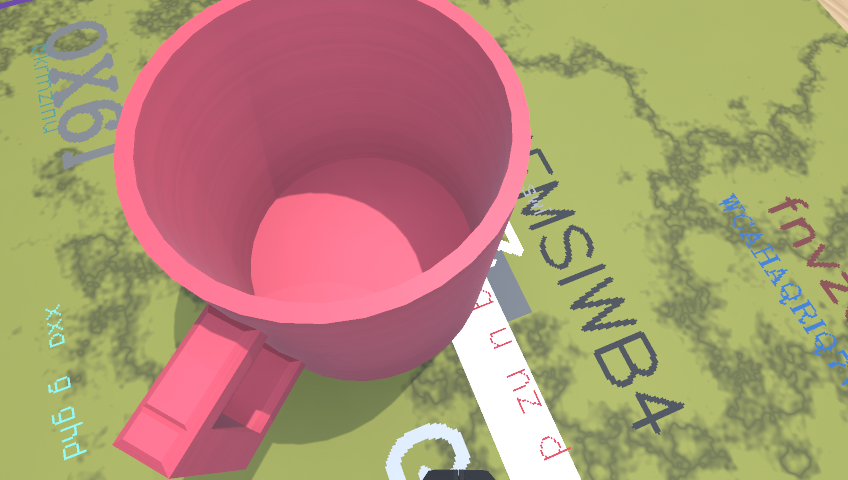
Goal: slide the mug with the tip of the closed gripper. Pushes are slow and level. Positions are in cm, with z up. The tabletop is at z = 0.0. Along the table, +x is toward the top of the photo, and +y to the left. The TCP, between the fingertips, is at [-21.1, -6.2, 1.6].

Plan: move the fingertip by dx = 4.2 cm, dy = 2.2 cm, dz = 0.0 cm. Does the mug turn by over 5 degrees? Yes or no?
No
